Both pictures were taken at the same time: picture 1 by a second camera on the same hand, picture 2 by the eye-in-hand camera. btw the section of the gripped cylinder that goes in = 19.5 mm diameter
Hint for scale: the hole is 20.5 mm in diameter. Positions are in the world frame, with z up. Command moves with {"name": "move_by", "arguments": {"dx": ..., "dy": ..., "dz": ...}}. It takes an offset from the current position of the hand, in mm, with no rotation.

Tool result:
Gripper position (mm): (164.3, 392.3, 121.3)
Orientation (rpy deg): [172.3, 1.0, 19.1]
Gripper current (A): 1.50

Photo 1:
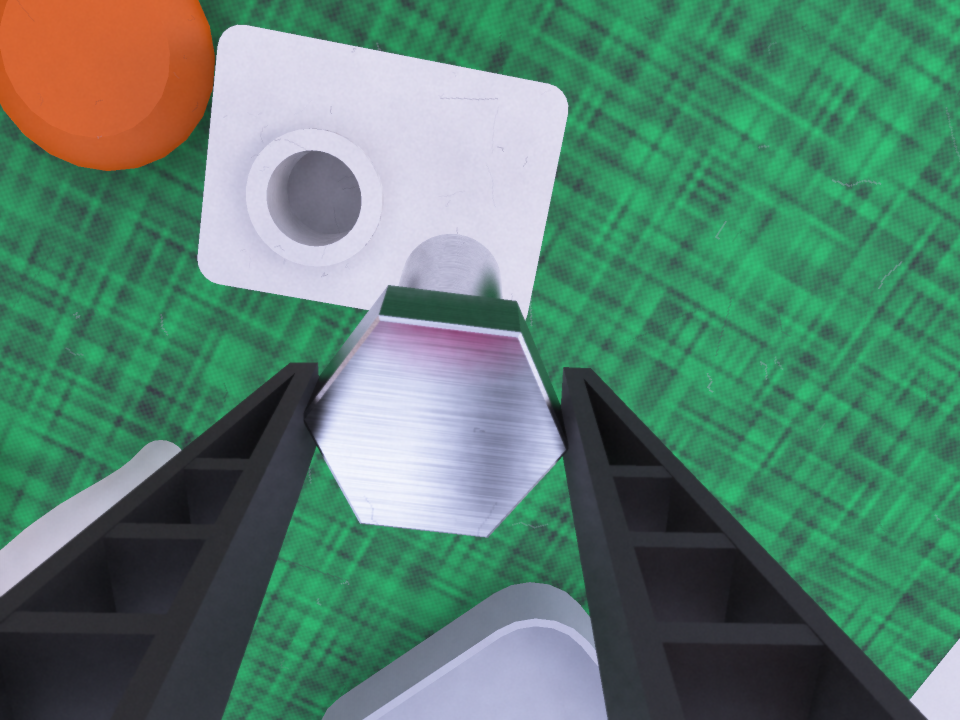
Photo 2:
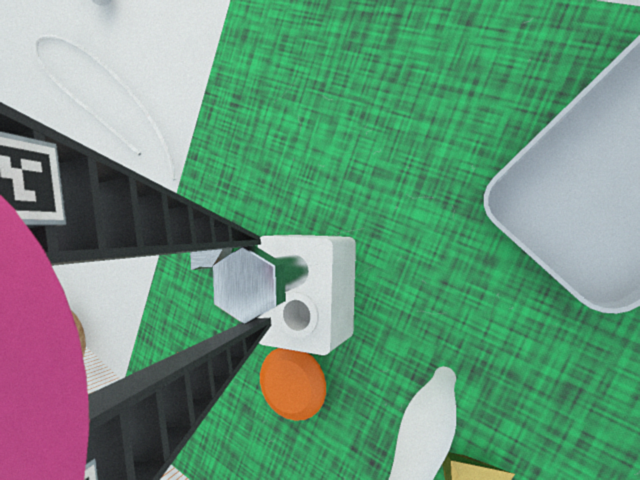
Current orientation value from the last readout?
[172.3, 1.0, 19.1]

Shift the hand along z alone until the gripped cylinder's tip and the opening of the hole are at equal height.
{"name": "move_by", "arguments": {"dx": 0.0, "dy": 0.0, "dz": -22.8}}
